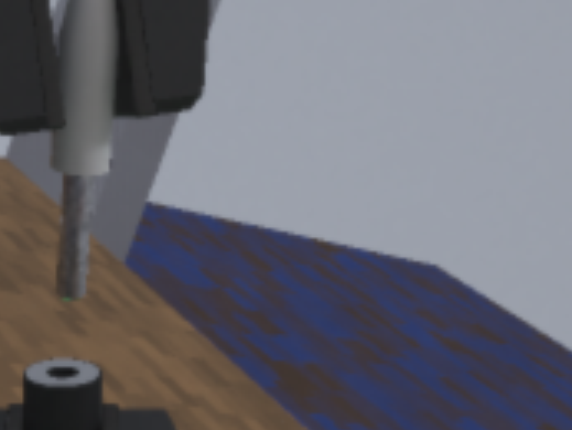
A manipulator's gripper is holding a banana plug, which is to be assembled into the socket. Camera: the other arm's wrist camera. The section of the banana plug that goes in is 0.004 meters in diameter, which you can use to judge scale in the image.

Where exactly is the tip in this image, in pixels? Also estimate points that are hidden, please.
[69, 297]

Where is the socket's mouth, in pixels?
[62, 372]

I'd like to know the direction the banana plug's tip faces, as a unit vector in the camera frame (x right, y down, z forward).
[-0.07, 0.93, 0.36]

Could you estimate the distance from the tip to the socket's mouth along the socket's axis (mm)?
10.3 mm

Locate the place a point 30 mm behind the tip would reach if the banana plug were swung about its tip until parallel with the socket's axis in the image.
[68, 70]

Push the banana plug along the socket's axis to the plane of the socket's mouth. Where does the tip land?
[70, 369]

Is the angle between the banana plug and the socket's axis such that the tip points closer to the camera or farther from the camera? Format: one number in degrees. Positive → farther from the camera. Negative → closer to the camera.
4.6

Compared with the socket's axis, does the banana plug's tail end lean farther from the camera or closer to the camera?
Closer

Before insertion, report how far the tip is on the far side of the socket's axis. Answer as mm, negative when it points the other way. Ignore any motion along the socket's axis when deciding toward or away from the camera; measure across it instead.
1.0

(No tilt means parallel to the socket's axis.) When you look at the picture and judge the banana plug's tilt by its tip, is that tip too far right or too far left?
The tip is too far left.

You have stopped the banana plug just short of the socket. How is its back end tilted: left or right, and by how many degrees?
Right, 4.2°
